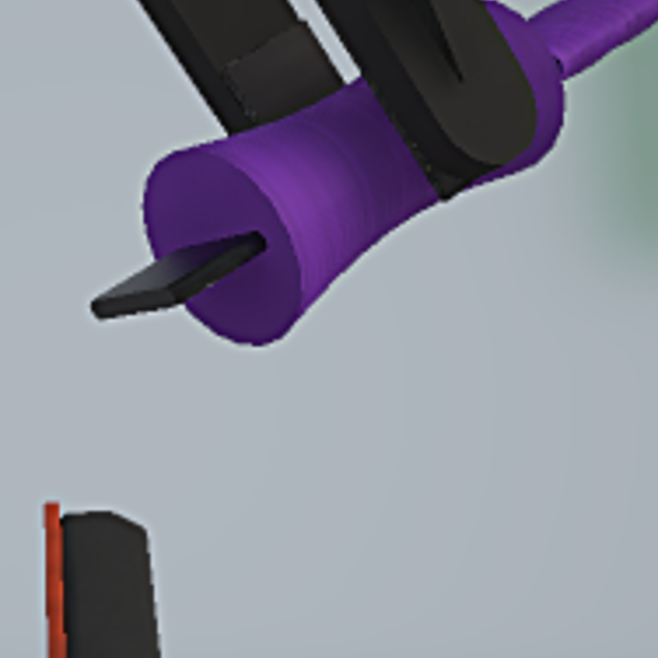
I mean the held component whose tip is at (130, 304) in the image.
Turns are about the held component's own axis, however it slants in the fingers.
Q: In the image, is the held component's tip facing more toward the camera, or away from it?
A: Toward

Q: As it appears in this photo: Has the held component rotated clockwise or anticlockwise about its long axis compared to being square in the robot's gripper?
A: Clockwise
